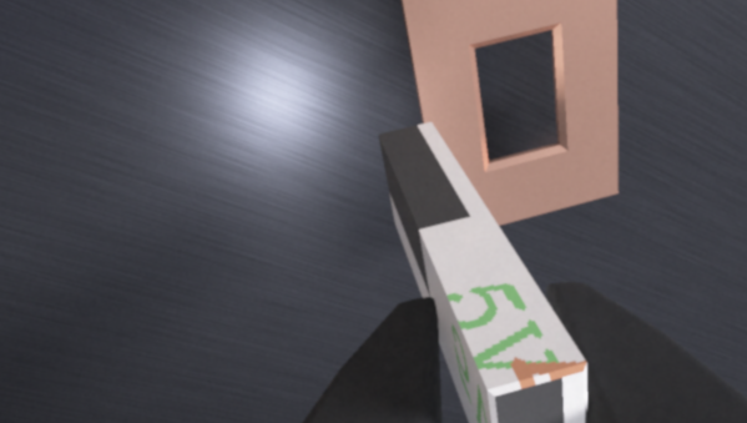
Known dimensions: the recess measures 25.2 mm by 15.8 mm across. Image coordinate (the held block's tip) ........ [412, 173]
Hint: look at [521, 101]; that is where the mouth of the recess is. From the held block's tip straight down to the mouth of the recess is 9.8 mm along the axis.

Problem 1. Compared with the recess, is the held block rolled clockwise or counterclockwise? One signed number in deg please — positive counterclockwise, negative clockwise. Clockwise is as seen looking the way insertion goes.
-1
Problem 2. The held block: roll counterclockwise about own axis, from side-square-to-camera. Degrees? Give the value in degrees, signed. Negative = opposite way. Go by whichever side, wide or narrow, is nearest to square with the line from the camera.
-14
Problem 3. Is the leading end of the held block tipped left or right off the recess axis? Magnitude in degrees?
0°
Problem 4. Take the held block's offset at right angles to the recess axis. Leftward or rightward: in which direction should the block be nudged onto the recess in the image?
Rightward
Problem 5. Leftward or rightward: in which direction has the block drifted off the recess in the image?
Leftward
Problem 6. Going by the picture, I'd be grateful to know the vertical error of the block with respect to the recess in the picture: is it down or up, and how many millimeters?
Down, 8.8 mm
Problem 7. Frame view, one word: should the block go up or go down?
up
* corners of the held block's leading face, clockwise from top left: [380, 134], [428, 124], [440, 208], [396, 219]
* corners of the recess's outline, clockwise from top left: [476, 49], [555, 30], [561, 147], [490, 165]
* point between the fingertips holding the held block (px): [491, 302]
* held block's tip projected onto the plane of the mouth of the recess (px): [401, 151]
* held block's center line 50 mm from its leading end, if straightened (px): [505, 367]
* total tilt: 0°
